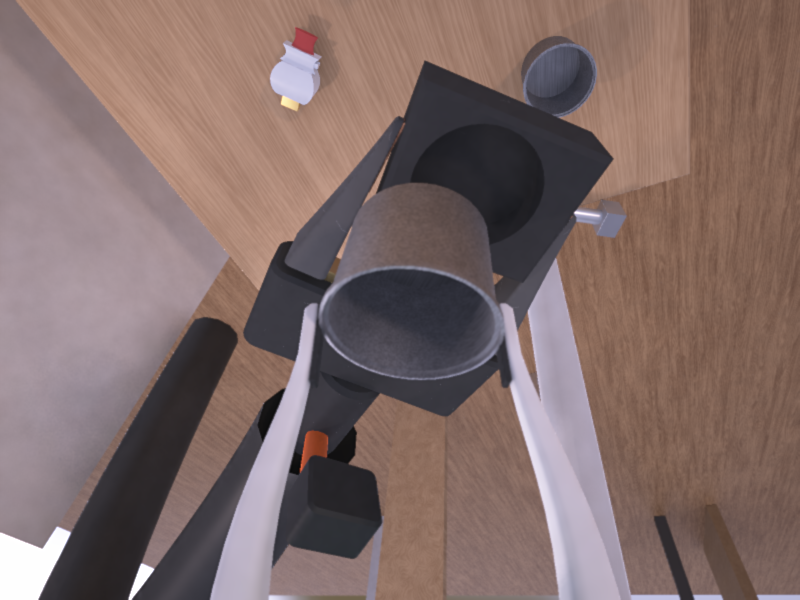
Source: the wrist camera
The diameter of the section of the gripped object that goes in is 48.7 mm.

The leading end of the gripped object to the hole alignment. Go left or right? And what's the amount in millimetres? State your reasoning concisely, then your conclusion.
Leading end at (419,241), hole at (475,191)
Gap along the axis ≈ 22.7 mm
Pushed straight in, it lands at (420,210)
Its miss has a component of 55.9 px left
Scale that way ≈ 2.57 px/mm
Offset = 55.9 / 2.57 = 21.8 mm
=> 21.8 mm right

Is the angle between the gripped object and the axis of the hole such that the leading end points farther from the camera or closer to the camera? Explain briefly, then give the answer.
If it were straight, the gripped object would be seen about 33° from end-on
It's seen about 41° from end-on
Its rear end leans 41 - 33 = 8° farther from the camera, so its leading end points closer to the camera
=> Closer

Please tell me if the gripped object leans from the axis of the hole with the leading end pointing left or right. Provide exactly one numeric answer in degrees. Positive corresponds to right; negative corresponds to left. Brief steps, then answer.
Leading end at (419,241)
30 mm back along its center line: (412,304)
If it were straight, that would be at (416,294)
The difference has a component of 5.1 px left
At about 3.21 px/mm, that's 5.1 / 3.21 = 1.6 mm
Its rear end leans asin(1.6 / 30) = 3° that way, so its leading end points right
=> 3

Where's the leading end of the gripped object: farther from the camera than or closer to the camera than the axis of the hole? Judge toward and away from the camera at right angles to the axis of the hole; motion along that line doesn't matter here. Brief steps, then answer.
Leading end at (419,241), hole at (475,191)
Gap along the axis ≈ 22.7 mm
Pushed straight in, it lands at (420,210)
Its miss has a component of 14.2 px farther from the camera
Scale that way ≈ 2.3 px/mm
Offset = 14.2 / 2.3 = 6.2 mm
=> Farther
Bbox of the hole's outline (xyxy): [409, 123, 544, 247]
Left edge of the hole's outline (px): (409,196)
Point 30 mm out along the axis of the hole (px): (482,232)
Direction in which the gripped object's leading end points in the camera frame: [0.10, -0.74, 0.66]
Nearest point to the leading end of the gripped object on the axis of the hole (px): (480,221)
